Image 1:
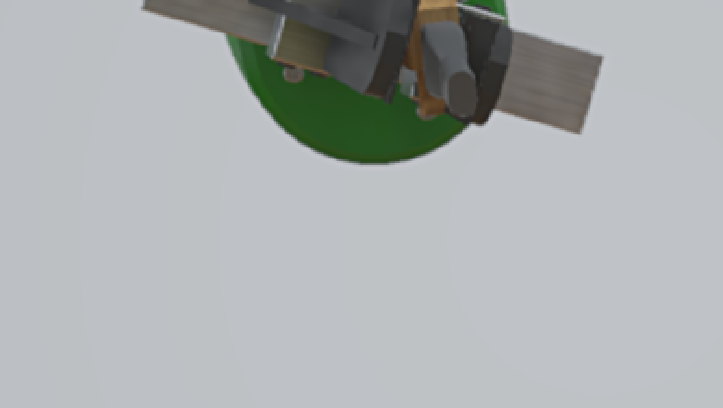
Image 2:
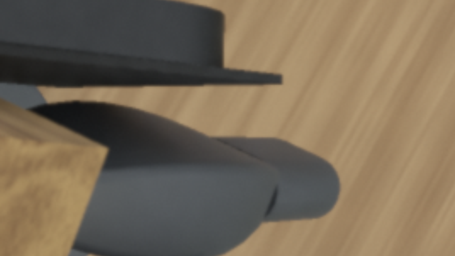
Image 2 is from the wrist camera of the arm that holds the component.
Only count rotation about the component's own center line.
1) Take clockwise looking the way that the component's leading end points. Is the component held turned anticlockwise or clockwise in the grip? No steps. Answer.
clockwise
